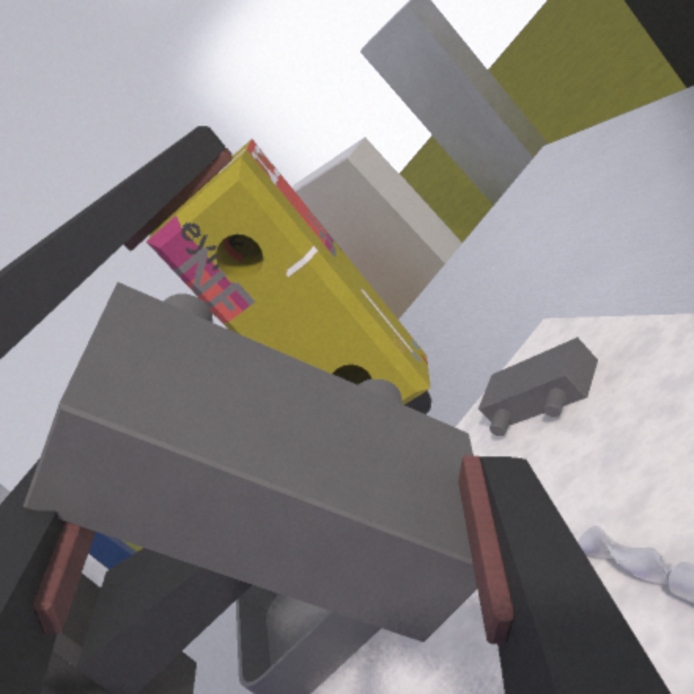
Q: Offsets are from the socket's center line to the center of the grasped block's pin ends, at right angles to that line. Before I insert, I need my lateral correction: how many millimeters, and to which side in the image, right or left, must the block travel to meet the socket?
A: 1 mm, right
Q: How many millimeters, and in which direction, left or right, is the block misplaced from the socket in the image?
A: 1 mm, left
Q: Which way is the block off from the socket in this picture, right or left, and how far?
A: Left, 1 mm
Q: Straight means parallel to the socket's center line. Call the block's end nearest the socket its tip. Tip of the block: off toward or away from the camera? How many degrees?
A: Toward, 4°
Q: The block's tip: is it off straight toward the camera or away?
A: Toward, by 4°.
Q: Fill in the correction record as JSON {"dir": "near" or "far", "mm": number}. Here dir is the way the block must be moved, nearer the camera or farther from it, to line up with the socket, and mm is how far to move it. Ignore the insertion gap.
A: {"dir": "far", "mm": 6}
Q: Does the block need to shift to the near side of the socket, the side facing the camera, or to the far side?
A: far
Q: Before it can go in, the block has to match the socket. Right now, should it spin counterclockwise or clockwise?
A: clockwise
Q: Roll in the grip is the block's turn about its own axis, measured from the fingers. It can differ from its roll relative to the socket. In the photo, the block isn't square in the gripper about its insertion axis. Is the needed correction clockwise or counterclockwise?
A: Counterclockwise
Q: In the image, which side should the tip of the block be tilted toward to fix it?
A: Right
